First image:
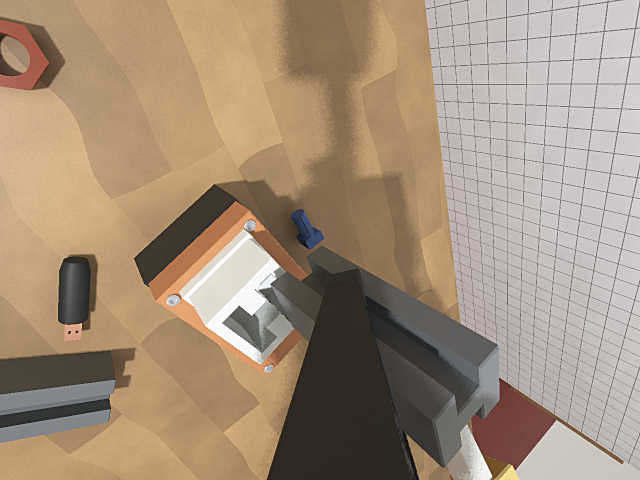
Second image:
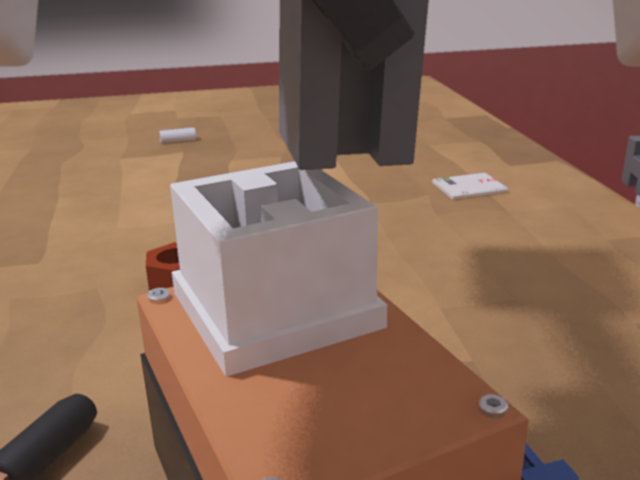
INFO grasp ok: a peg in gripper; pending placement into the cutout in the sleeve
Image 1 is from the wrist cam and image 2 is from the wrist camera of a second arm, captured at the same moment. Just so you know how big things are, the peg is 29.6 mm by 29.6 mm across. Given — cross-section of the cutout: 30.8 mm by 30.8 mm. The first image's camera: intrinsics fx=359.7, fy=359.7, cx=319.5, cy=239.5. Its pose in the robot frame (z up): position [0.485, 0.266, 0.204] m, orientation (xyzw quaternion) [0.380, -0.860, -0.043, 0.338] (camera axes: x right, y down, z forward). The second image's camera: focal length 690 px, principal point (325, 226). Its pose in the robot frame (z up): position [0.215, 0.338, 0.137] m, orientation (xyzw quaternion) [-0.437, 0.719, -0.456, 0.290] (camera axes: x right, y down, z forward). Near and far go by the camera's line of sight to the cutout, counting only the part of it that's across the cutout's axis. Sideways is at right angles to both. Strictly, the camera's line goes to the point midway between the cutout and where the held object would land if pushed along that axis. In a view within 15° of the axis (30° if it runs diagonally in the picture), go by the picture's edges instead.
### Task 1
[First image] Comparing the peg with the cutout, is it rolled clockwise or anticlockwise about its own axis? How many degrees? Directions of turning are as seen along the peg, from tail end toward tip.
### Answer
14° clockwise
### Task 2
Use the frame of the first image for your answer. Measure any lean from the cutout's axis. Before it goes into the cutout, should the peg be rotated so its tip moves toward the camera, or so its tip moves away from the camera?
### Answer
It should be rotated so its tip moves away from the camera.
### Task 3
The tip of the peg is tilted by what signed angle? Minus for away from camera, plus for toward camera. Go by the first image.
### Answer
+2°
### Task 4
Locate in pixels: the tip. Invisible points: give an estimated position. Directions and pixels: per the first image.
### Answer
(306, 286)
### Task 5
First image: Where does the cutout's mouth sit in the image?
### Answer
(266, 314)
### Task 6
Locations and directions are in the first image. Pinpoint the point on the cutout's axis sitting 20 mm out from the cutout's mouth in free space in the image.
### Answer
(286, 337)
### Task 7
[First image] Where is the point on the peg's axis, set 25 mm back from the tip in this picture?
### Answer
(340, 311)
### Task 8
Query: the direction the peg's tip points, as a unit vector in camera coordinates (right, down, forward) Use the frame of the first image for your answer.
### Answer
[-0.59, -0.32, 0.74]
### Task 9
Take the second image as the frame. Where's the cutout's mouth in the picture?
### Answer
(269, 194)
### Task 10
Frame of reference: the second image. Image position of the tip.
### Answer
(342, 148)
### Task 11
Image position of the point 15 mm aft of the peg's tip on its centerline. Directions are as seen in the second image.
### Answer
(345, 93)
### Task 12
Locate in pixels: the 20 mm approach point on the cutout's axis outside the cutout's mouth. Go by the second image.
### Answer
(264, 118)
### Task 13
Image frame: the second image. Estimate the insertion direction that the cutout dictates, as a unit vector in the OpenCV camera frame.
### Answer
[0.02, 0.91, 0.42]
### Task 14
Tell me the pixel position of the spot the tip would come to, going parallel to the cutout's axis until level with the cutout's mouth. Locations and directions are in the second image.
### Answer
(342, 178)
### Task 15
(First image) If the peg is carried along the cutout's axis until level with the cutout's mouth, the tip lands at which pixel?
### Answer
(297, 279)
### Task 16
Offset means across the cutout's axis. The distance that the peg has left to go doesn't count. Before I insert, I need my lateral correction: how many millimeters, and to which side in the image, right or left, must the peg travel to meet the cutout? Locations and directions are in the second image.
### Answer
19.6 mm, left
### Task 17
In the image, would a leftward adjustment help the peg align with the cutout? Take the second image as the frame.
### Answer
Yes
